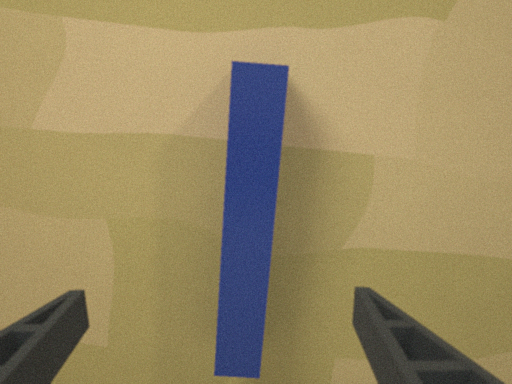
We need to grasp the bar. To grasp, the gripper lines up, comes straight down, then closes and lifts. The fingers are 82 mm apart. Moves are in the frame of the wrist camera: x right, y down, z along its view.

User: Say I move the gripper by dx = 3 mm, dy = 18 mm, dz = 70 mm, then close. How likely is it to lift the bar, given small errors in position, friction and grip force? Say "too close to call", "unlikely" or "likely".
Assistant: too close to call

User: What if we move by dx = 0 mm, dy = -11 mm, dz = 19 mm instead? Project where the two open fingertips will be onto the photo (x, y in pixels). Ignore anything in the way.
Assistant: (111, 259) and (338, 257)

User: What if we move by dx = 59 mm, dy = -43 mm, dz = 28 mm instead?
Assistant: (273, 172) and (485, 170)

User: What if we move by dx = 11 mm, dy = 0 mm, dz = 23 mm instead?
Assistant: (144, 288) and (365, 286)

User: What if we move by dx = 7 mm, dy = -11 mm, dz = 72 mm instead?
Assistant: (167, 241) and (328, 239)

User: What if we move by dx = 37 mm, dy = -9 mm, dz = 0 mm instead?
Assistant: (208, 279) and (473, 276)
